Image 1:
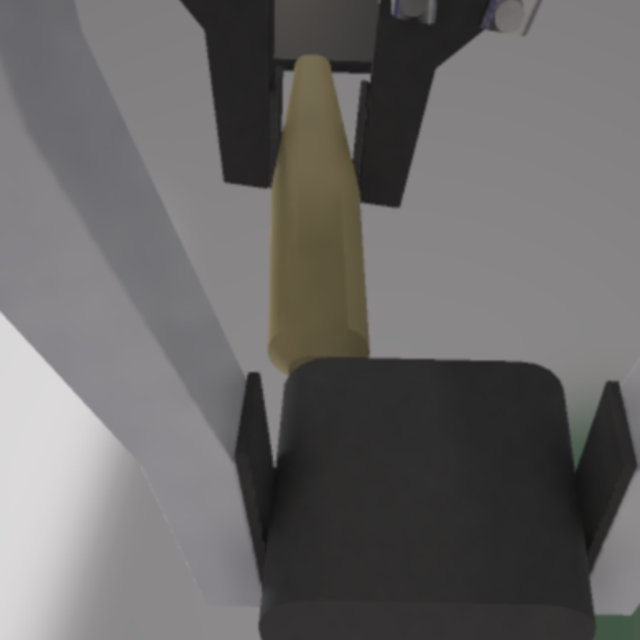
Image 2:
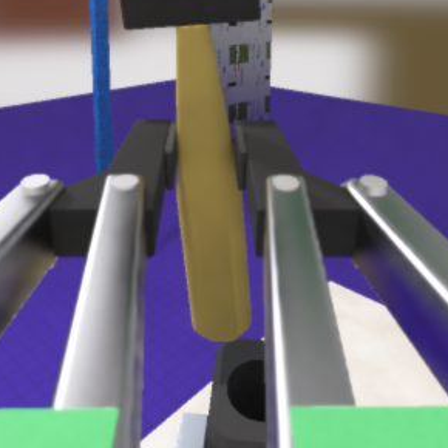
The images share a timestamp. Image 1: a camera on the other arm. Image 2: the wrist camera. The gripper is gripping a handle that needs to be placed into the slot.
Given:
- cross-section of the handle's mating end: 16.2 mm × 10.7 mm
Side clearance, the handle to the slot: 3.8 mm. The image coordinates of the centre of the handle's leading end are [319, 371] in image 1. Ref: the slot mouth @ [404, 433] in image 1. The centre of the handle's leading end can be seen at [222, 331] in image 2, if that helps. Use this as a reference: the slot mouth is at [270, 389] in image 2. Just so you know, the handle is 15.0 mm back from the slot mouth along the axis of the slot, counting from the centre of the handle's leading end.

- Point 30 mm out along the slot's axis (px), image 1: [405, 289]
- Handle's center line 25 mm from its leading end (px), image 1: [317, 262]
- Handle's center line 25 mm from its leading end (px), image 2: [215, 255]
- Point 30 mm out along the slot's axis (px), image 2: [273, 299]
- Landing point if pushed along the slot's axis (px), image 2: [223, 374]
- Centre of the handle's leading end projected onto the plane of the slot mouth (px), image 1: [313, 446]
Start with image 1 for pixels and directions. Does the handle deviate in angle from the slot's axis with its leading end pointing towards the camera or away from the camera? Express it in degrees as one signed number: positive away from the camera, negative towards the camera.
0.8
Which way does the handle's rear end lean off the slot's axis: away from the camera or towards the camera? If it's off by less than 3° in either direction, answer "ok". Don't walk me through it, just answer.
ok
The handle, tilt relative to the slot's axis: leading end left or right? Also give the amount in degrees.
Right, 4.2°
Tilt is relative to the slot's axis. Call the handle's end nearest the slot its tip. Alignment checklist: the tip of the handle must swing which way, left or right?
left
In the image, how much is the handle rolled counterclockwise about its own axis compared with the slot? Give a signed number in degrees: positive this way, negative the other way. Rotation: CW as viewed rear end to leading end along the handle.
2.4
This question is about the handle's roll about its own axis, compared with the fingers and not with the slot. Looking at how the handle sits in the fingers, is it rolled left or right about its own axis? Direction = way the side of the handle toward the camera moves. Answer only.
Left
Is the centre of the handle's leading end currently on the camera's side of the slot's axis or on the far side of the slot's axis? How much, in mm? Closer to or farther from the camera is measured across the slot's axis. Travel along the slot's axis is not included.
Far side, 3.9 mm
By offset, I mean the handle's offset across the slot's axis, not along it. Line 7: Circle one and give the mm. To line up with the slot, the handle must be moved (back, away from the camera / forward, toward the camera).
Forward, toward the camera, 3.9 mm
